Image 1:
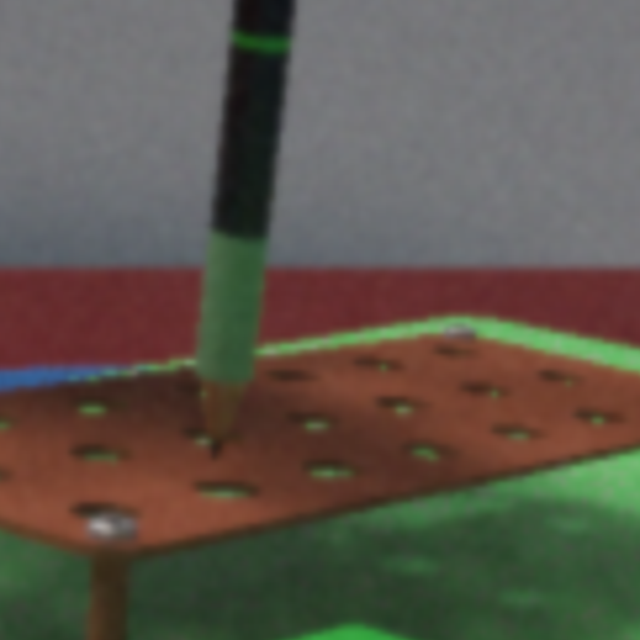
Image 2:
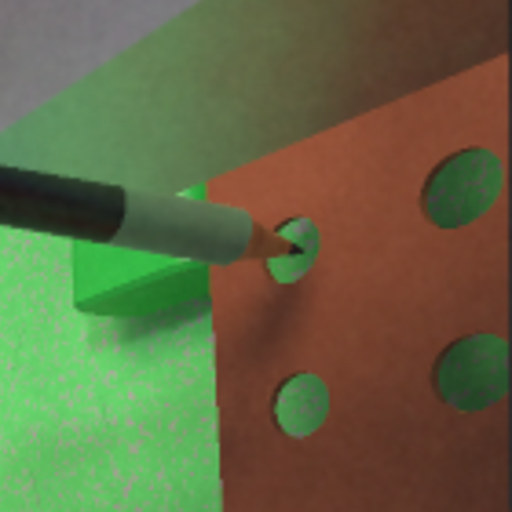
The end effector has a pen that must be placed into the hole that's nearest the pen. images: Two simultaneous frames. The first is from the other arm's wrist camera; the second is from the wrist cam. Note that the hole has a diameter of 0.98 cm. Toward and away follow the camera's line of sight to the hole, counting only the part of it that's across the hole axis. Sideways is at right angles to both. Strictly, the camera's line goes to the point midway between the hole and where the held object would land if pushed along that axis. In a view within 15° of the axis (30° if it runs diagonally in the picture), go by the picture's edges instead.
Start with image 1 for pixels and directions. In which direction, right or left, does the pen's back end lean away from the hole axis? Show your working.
Leading end at (214, 459)
50 mm back along its center line: (254, 100)
If it were straight, that would be at (240, 89)
The difference has a component of 14.4 px right
At about 7.67 px/mm, that's 14.4 / 7.67 = 1.9 mm
Its back end leans asin(1.9 / 50) = 2° that way, so its leading end points left
Answer: right
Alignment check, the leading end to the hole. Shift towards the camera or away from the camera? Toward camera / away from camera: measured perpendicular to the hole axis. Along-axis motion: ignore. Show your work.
Image 1: leading end at (214, 459), hole at (226, 488)
Image 2: leading end at (302, 251), hole at (289, 250)
Let g be the gap along the axis, d the offset away from image 1's camera, and s the offset to the right in image 1
s ≈ -2.0 mm
In image 1 it looks 4.0 mm out along the axis: 0.97 g + 0.24 d = 4.0
In image 2 it looks -1.7 mm out along the axis: 0.64 g - 0.71 d + 0.3 s = -1.7
Solving: g = 3.1 mm, d = 4.3 mm
Answer: towards
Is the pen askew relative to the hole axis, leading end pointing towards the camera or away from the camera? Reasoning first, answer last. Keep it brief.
If it were straight, the pen would be seen about 77° from end-on
It's seen about 69° from end-on
Its back end leans 77 - 69 = 8° towards the camera, so its leading end points away from the camera
Answer: away
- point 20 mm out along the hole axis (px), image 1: (237, 344)
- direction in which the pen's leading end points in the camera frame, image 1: [-0.14, 0.88, 0.46]
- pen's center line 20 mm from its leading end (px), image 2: (186, 229)
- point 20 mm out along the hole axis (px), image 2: (190, 234)
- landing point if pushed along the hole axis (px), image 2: (317, 254)
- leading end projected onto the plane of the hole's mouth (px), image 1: (213, 480)
